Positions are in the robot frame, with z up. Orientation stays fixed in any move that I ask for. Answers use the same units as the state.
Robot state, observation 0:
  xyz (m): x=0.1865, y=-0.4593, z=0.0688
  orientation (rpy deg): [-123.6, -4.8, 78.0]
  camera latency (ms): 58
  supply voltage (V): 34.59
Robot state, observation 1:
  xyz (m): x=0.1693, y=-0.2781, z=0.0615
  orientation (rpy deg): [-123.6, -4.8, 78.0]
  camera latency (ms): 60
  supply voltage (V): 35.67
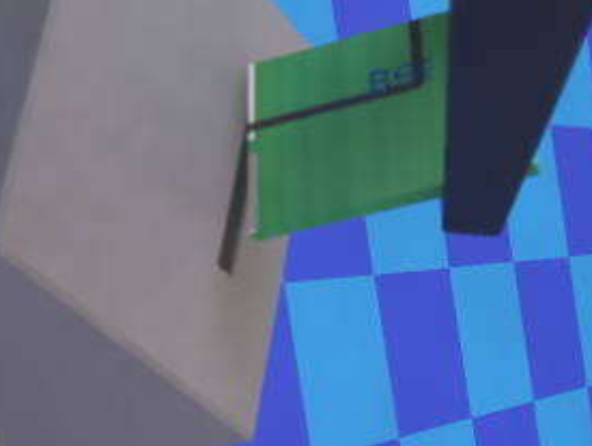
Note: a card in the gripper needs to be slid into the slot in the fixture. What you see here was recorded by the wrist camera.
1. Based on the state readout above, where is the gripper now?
x=0.1693, y=-0.2781, z=0.0615

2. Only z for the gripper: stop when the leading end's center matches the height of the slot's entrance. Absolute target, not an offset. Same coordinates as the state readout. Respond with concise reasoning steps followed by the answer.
Now at x=0.1693, y=-0.2781, z=0.0615
Move by x=0.0000, y=0.0000, z=-0.0027
x: 0.1693 + 0.0000 = 0.1693
y: -0.2781 + 0.0000 = -0.2781
z: 0.0615 - 0.0027 = 0.0588
Final answer: x=0.1693, y=-0.2781, z=0.0588

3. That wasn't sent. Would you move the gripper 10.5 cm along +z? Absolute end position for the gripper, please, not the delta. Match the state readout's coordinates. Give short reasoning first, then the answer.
Now at x=0.1693, y=-0.2781, z=0.0615
Move by x=0.0000, y=0.0000, z=0.1050
x: 0.1693 + 0.0000 = 0.1693
y: -0.2781 + 0.0000 = -0.2781
z: 0.0615 + 0.1050 = 0.1665
Final answer: x=0.1693, y=-0.2781, z=0.1665

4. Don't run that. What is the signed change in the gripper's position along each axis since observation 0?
x=-0.0172, y=0.1812, z=-0.0073
